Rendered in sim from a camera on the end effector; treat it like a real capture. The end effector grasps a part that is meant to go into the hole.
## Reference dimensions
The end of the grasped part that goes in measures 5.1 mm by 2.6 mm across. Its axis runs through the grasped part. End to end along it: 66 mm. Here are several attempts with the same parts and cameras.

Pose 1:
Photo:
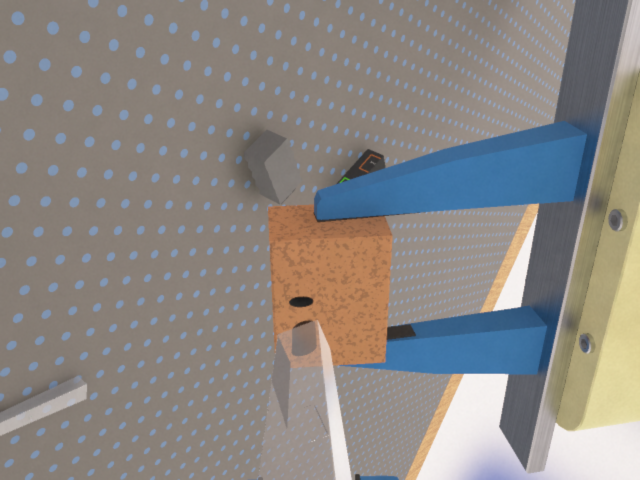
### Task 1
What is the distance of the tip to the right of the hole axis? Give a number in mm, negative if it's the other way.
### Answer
-0.1

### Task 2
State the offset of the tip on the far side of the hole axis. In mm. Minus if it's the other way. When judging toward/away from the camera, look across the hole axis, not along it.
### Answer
0.0
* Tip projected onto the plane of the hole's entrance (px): (301, 301)

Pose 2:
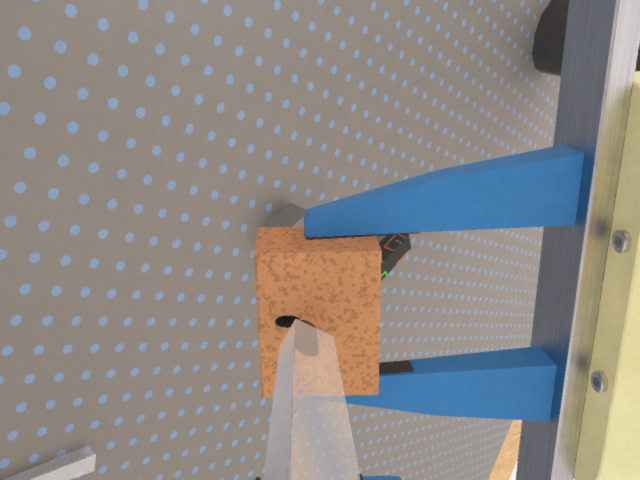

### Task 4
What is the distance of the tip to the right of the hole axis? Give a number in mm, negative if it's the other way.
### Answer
+3.9

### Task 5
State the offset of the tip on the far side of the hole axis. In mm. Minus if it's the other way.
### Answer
-0.1
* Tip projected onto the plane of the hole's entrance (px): (305, 321)

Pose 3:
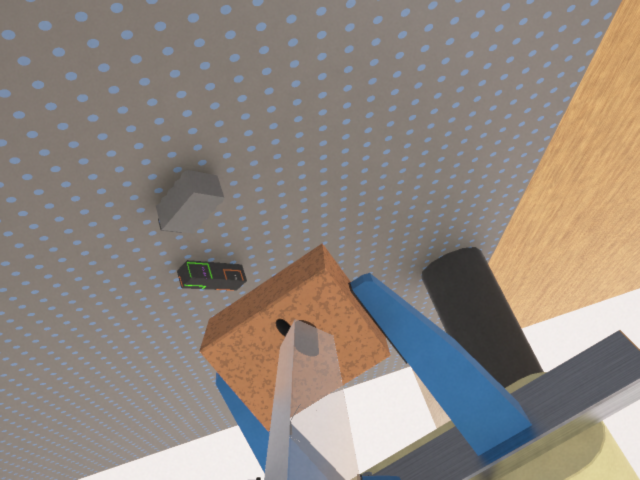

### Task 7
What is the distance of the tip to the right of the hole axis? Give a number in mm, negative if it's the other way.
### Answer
+4.6

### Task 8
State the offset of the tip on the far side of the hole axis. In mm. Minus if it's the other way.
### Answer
-4.0
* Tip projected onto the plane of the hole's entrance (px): (305, 312)

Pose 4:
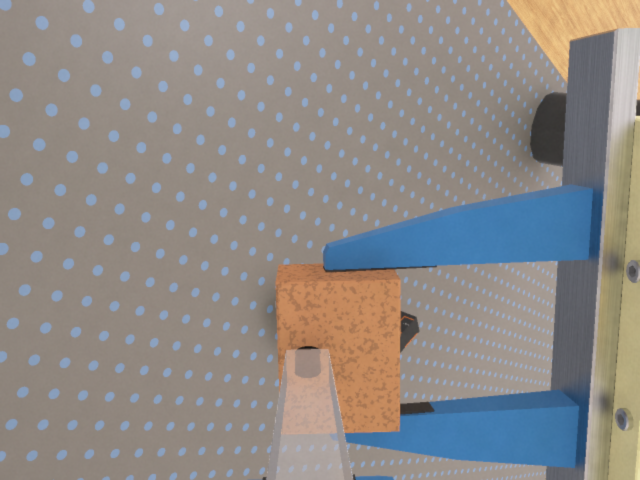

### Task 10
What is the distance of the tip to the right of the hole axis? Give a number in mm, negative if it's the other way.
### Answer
-0.1

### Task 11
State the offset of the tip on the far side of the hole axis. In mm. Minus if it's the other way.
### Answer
0.0
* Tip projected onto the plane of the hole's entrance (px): (307, 352)

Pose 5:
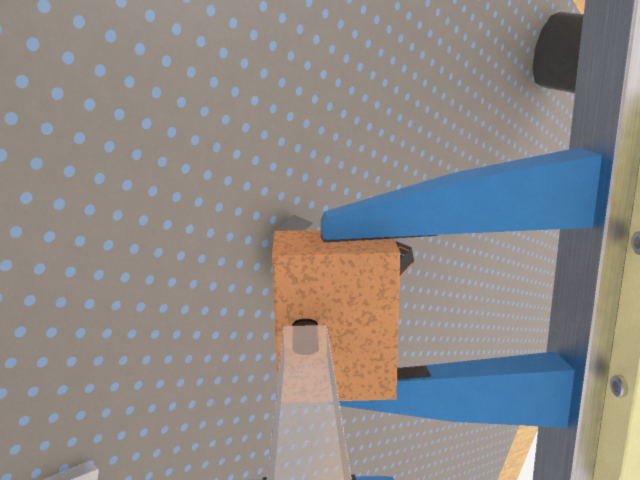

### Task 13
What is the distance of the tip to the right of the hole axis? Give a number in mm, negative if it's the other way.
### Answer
0.0

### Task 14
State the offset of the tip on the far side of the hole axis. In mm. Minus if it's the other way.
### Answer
0.0
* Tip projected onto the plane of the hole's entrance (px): (305, 324)
